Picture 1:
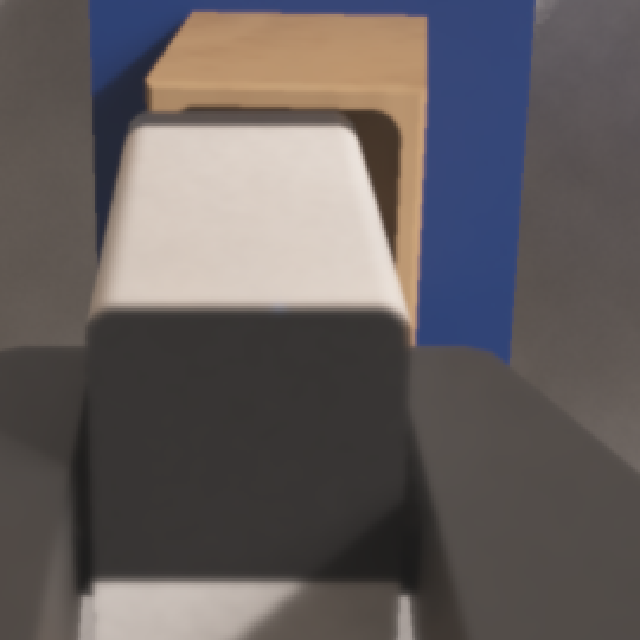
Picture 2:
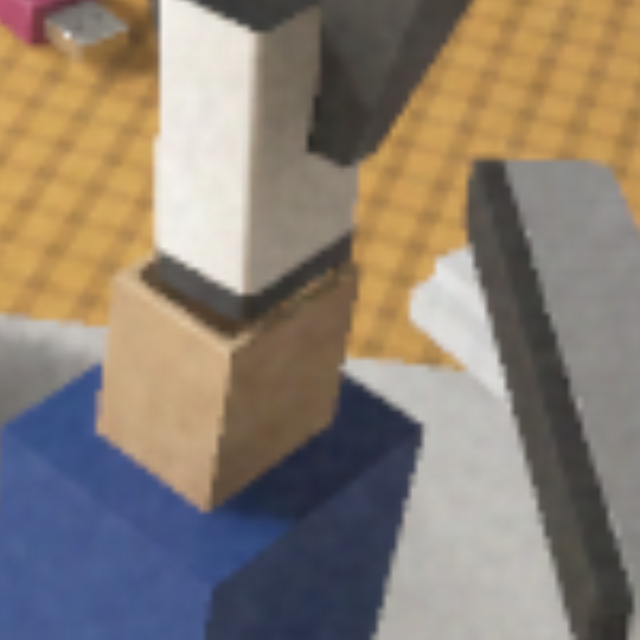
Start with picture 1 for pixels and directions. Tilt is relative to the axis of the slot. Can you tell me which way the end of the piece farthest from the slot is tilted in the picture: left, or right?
Right

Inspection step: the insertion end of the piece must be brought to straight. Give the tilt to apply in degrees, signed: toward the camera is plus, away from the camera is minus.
2°

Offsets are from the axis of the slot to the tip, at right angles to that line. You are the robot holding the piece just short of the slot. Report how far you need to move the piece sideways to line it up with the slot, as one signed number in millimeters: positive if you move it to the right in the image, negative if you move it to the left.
+2.7 mm

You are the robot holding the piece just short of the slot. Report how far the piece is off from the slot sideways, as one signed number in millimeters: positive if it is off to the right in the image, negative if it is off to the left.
-2.7 mm
